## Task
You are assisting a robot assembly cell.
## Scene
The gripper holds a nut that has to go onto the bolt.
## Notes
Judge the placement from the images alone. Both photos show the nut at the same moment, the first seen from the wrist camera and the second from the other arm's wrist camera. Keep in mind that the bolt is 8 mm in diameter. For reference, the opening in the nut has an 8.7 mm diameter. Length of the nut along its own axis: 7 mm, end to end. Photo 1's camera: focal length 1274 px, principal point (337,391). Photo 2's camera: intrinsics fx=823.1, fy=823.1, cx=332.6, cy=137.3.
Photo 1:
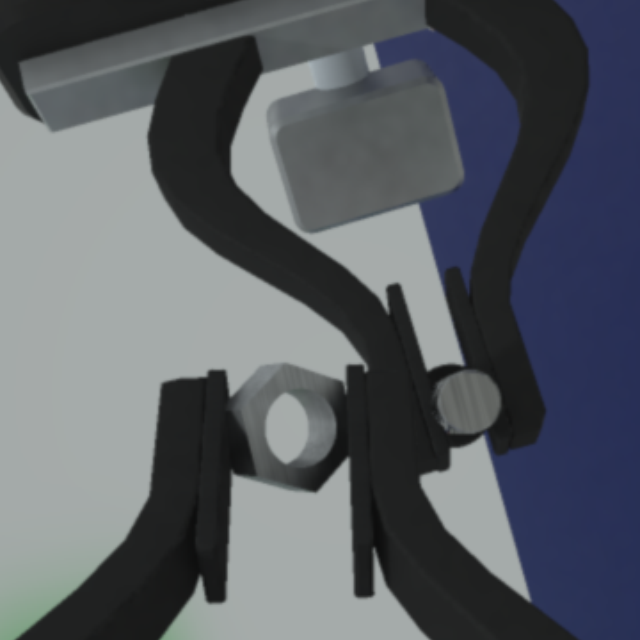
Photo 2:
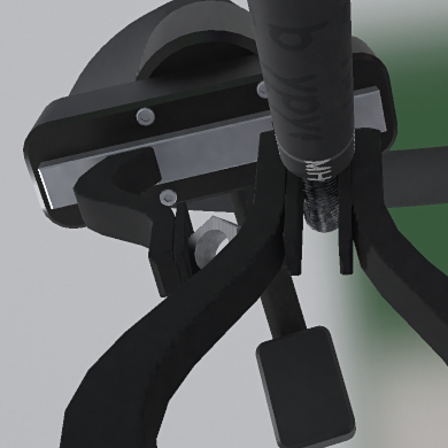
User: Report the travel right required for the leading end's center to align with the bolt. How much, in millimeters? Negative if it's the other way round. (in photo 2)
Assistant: 23
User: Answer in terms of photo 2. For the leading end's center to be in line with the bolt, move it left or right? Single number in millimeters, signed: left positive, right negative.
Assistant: -23
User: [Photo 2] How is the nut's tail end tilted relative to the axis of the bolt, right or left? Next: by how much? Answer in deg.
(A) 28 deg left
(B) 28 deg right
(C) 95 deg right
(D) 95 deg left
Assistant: B
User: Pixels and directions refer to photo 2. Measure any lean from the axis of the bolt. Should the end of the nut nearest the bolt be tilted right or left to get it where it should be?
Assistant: right
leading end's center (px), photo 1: (274,428)
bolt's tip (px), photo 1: (470,401)
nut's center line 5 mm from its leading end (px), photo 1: (294,428)
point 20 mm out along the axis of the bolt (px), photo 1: (487,397)
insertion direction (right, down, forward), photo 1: [0.01, 0.03, 1.00]
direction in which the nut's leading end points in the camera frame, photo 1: [-0.47, 0.03, 0.88]
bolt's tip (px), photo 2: (325,214)
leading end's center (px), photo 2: (211,250)
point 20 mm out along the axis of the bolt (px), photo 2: (329,250)
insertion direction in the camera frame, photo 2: [-0.04, -0.47, -0.88]
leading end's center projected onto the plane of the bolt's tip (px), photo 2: (202,231)
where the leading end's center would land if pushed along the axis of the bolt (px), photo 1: (279,428)
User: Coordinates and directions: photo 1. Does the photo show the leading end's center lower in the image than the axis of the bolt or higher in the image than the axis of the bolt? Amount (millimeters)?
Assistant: lower, 3 mm
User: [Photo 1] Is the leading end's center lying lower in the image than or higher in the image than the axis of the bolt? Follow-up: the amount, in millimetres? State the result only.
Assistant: lower, 3 mm
